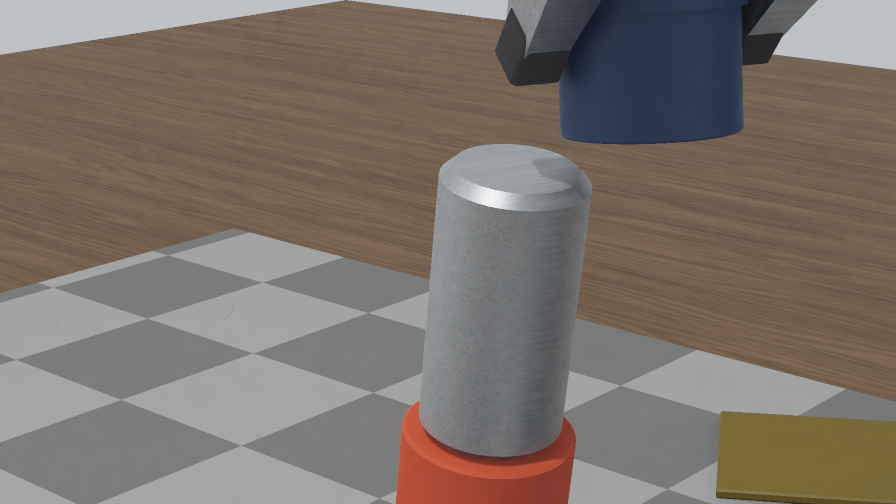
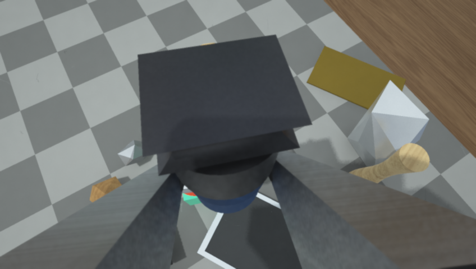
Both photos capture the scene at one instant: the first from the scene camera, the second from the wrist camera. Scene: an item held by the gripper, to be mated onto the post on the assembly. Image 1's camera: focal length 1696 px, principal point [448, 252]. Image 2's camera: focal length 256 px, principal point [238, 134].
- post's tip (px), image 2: [184, 165]
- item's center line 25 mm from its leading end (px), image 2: [224, 156]

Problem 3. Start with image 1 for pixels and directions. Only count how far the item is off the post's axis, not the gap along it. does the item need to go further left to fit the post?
yes

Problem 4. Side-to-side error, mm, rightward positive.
20.4 mm

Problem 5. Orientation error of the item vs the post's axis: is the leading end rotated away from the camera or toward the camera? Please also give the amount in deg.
13.6° toward

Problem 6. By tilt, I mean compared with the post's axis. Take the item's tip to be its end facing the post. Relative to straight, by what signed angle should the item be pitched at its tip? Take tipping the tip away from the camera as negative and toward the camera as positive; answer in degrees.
-13.6°
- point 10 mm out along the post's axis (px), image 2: [180, 163]
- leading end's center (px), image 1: [651, 132]
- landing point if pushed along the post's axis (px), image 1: [645, 177]
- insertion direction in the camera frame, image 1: [-0.08, 0.90, 0.42]
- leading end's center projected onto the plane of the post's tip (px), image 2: [226, 179]
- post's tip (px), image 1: [516, 168]
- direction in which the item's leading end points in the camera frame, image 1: [0.05, 0.98, 0.19]
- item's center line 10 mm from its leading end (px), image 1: [649, 68]
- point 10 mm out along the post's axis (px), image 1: [523, 109]
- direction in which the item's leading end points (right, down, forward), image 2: [-0.01, 0.46, 0.89]
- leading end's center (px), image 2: [226, 179]
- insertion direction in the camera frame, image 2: [-0.06, 0.20, 0.98]

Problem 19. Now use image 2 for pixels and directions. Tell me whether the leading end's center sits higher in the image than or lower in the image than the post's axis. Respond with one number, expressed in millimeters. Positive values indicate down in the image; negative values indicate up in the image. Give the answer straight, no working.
6.3
